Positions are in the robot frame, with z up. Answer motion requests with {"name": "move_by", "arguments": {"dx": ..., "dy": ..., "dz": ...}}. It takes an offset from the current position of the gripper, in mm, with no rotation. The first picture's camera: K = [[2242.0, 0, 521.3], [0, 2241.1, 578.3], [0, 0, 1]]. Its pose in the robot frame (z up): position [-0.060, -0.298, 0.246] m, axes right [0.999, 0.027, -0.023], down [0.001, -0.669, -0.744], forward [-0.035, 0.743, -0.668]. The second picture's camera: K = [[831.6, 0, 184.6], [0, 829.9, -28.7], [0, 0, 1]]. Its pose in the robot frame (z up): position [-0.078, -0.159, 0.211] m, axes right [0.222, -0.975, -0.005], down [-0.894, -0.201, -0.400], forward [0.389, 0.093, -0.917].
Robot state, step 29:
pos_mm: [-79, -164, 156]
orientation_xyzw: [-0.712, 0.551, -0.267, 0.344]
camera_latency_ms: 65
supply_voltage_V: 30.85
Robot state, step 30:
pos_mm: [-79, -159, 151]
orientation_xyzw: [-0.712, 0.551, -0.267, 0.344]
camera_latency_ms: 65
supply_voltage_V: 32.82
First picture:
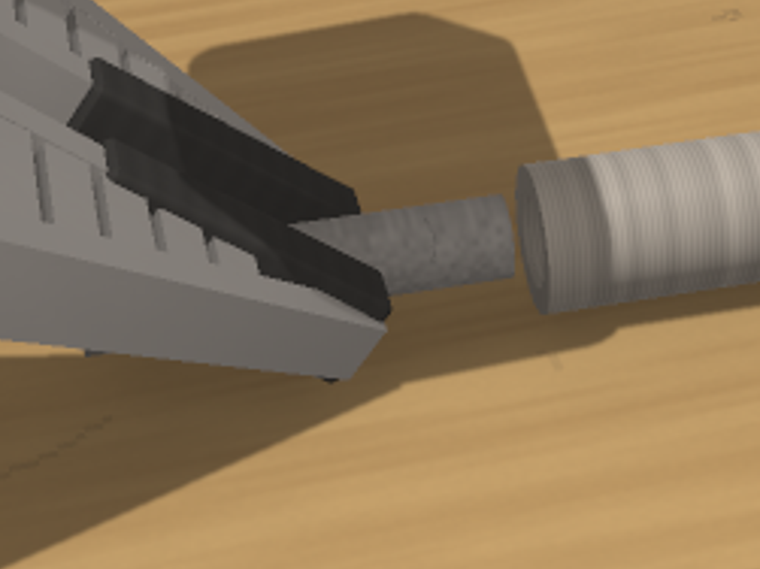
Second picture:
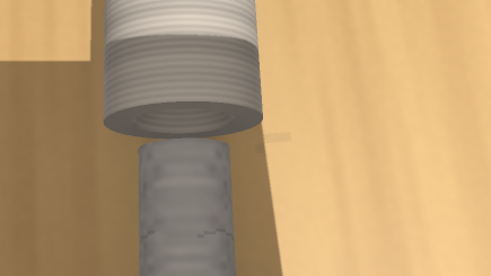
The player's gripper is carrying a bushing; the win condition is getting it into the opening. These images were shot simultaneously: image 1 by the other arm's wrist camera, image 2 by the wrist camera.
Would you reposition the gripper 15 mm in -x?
{"name": "move_by", "arguments": {"dx": -15, "dy": 0, "dz": 0}}
